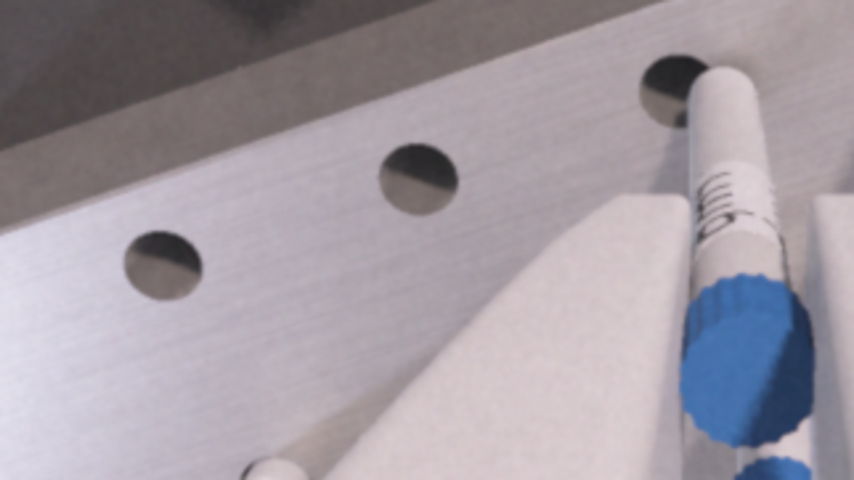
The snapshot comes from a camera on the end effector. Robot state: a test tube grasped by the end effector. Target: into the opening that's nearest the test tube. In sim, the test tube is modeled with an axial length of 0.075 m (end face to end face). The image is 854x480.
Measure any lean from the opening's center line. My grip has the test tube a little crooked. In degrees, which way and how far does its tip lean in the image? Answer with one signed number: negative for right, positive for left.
2°

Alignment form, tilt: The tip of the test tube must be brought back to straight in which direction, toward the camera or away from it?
The tip must be brought back 7° toward the camera.

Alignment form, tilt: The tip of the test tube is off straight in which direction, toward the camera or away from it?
The tip is off straight by 7° away from the camera.

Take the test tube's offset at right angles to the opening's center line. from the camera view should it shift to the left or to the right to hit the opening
to the left

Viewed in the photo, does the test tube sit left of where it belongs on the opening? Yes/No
No
